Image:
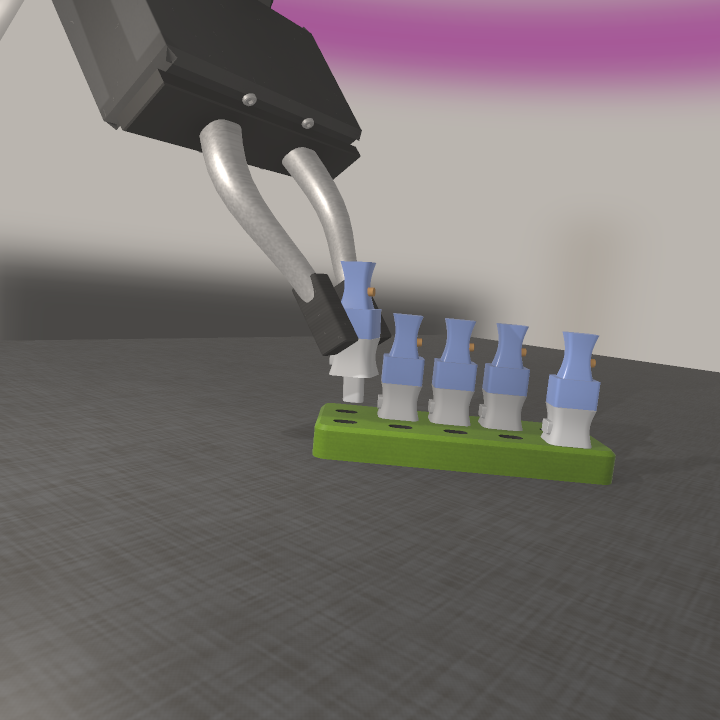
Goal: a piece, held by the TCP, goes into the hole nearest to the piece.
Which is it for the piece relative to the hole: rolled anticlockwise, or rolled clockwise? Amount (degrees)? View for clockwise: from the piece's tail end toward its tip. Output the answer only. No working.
20° clockwise

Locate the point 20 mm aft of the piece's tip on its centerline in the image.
(355, 346)

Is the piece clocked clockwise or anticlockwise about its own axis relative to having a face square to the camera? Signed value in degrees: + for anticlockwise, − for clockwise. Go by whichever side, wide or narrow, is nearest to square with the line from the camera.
-20

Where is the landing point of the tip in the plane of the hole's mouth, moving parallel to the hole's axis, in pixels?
(351, 422)

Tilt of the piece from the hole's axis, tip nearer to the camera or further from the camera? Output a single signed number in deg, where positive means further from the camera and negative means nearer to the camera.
0

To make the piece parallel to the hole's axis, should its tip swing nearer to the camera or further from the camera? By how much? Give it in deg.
0°

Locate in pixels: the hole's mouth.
(345, 421)

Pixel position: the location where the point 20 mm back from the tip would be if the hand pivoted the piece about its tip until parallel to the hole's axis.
(358, 346)

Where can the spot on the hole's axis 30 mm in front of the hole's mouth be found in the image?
(352, 339)

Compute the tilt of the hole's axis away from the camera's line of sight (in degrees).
77

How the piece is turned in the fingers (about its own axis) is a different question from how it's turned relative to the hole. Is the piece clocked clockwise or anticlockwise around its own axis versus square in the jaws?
Anticlockwise

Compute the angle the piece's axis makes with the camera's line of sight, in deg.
79

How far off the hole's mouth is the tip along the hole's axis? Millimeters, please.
8 mm

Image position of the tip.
(353, 401)

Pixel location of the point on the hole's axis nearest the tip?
(347, 400)

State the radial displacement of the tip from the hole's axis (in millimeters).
2

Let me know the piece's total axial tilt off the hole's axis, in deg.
3
